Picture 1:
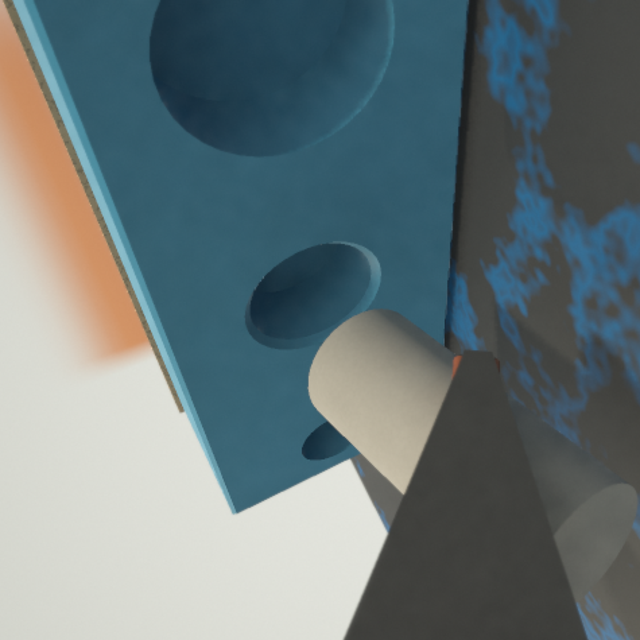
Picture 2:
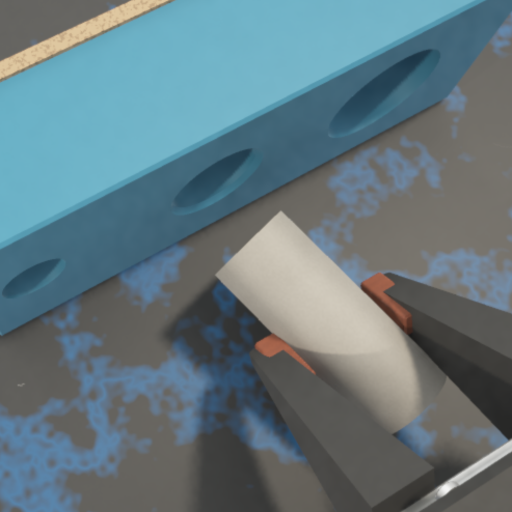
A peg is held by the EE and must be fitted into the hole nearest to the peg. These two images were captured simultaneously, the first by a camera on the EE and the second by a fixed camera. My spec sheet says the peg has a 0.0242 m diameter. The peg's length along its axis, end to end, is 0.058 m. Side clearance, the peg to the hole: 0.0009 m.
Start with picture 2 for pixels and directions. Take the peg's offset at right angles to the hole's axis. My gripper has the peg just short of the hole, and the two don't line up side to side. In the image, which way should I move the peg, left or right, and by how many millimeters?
Right, 2 mm
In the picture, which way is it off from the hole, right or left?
left
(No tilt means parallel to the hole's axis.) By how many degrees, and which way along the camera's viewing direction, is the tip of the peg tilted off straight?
12.8° toward the camera
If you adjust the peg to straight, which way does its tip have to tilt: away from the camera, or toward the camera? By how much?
Away from the camera, 12.8 degrees
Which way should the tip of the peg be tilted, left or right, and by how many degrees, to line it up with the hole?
Right, 11.3 degrees
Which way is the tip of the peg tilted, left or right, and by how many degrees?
Left, 11.3 degrees
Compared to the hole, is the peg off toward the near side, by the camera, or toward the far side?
Toward the far side, 1 mm.
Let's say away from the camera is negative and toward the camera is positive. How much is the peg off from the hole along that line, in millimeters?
-1 mm
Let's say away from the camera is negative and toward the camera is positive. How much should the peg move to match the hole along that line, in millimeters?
+1 mm
